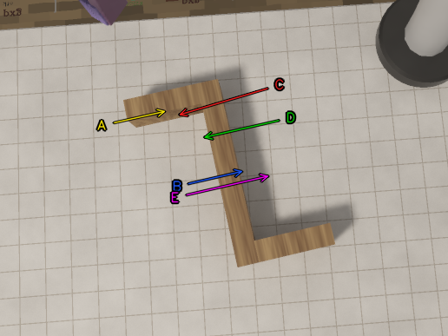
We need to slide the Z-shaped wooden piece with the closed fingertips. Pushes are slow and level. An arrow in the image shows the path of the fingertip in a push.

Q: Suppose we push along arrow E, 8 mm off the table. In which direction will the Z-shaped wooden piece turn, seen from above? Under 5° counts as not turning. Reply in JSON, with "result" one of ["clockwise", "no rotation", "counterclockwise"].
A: {"result": "counterclockwise"}
